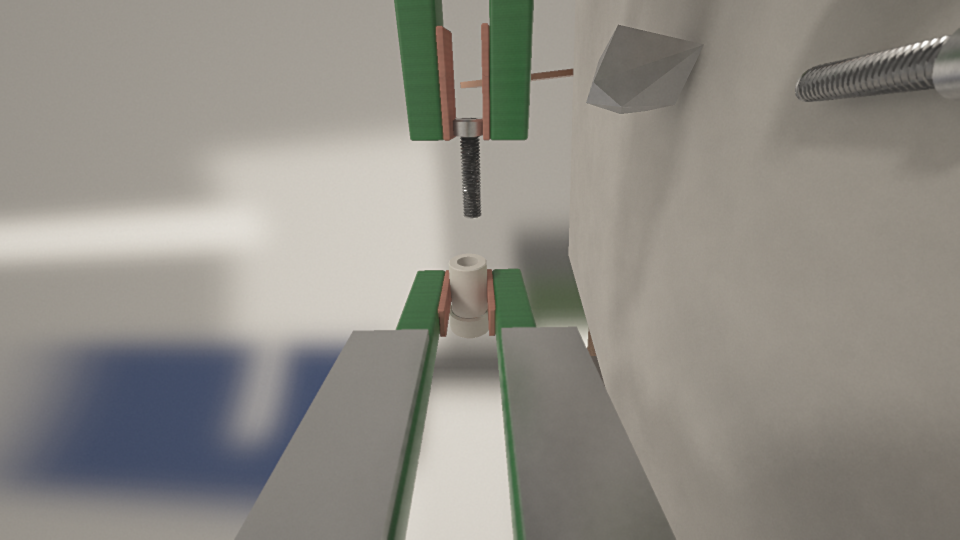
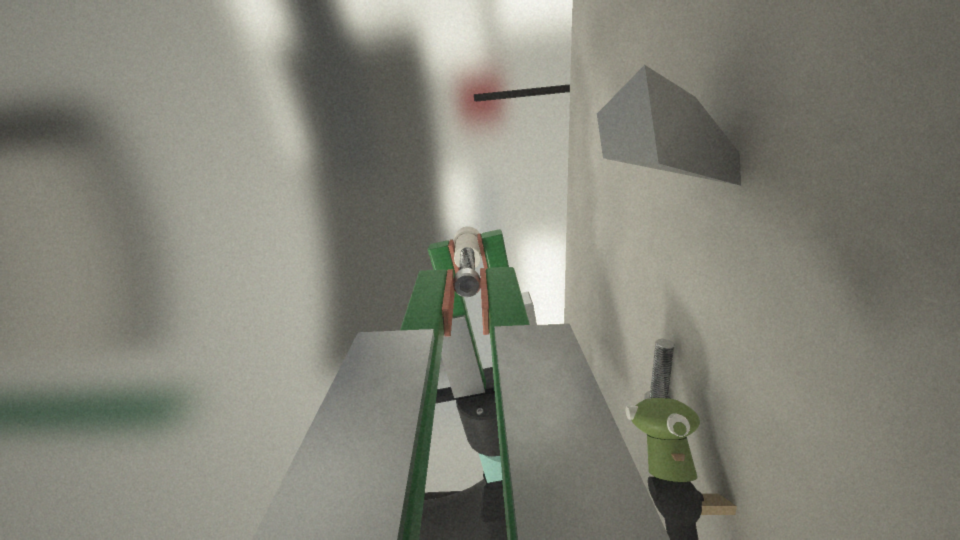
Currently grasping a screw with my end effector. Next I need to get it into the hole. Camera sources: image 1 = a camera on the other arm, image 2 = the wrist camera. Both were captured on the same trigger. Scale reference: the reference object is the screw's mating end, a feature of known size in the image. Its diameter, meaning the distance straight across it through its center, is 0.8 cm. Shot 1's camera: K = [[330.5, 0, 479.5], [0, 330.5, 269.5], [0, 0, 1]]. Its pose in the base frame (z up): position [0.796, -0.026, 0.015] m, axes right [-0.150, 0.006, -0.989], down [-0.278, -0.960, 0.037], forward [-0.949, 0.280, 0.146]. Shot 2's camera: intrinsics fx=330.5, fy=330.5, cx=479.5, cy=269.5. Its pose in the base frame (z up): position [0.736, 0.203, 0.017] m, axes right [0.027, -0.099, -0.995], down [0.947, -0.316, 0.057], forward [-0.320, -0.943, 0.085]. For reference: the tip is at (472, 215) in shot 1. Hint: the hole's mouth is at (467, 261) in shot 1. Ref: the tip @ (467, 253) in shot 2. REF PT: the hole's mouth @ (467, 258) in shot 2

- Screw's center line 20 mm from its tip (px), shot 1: (470, 167)
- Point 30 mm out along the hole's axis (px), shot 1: (464, 191)
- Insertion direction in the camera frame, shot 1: [0.02, 0.88, 0.47]
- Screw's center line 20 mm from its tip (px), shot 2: (467, 268)
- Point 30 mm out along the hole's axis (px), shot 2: (466, 281)
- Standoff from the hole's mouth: 17 mm
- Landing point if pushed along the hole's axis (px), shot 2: (467, 242)
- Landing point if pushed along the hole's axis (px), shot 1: (473, 250)

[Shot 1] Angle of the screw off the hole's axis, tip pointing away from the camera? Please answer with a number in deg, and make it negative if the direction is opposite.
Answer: 0

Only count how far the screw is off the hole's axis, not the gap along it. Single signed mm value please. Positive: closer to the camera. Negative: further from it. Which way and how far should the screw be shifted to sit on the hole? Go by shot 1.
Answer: 10

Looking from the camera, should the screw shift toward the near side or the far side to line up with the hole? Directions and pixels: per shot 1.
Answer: Near side

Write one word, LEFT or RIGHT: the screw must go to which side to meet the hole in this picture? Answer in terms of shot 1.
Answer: LEFT

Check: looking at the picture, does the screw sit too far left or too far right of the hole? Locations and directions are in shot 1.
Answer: Too far right

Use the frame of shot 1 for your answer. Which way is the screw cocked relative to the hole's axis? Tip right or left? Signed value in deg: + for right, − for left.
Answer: 0
